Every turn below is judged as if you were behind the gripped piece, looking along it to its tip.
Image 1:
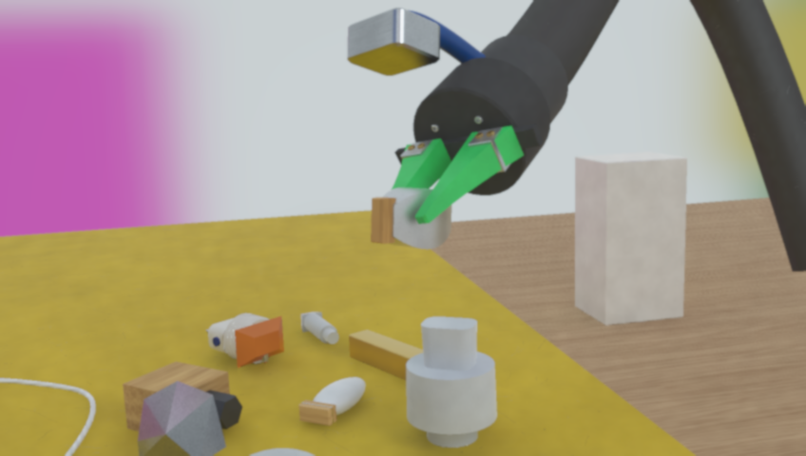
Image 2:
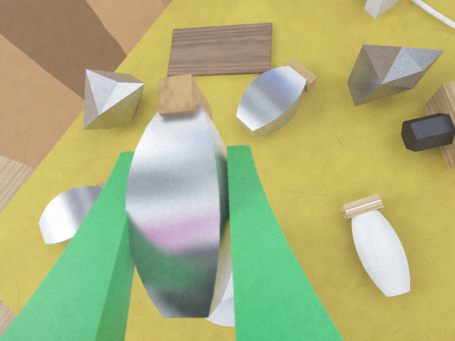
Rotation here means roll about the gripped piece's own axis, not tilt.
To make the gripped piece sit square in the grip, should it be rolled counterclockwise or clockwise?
clockwise

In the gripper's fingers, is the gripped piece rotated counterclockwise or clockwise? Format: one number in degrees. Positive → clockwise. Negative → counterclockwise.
-9
